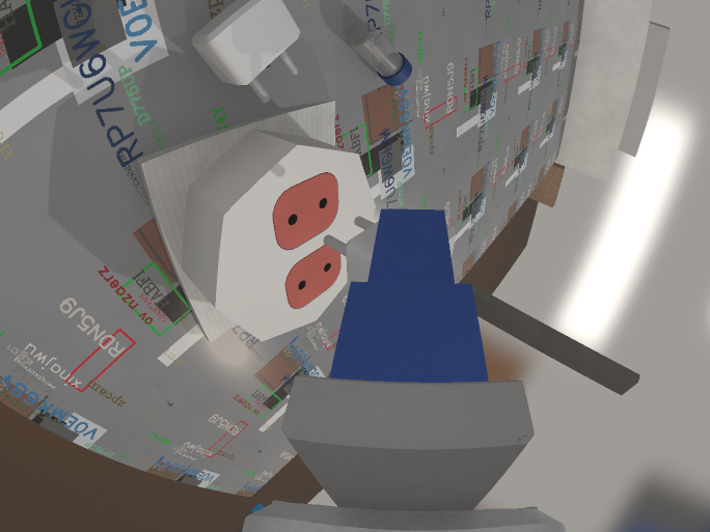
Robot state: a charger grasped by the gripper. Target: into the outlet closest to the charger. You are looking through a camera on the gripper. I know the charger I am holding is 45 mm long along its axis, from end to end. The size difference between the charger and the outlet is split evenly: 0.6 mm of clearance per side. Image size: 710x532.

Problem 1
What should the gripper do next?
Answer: It's lined up and straight, so slide it straight in.
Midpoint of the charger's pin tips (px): (342, 229)
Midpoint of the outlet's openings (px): (308, 211)
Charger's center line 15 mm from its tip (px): (368, 243)
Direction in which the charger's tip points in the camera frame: [-0.82, -0.38, 0.44]
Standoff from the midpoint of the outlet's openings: 2.19 cm
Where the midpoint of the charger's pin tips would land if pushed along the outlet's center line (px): (308, 211)
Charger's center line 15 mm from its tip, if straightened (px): (368, 243)
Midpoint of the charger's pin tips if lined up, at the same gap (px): (342, 229)
